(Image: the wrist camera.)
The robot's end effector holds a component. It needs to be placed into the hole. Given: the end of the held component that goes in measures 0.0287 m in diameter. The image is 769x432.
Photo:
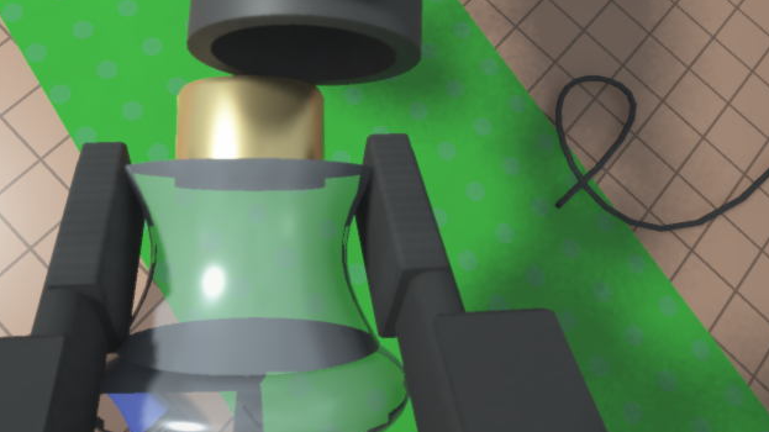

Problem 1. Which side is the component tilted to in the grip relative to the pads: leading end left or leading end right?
right
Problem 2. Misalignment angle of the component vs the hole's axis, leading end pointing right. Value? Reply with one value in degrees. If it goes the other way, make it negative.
-3
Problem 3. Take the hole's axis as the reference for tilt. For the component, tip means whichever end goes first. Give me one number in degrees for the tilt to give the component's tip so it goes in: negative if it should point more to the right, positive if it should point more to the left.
-3°
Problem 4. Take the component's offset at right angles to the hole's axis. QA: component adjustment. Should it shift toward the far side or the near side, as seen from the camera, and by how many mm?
Near side, 22 mm
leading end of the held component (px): (251, 93)
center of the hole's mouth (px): (303, 57)
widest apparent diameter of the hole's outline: 186 px
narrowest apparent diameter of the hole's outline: 56 px
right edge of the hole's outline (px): (394, 63)
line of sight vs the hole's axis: 73 degrees
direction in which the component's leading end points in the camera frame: [0.00, -0.99, 0.15]
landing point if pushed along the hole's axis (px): (251, 86)
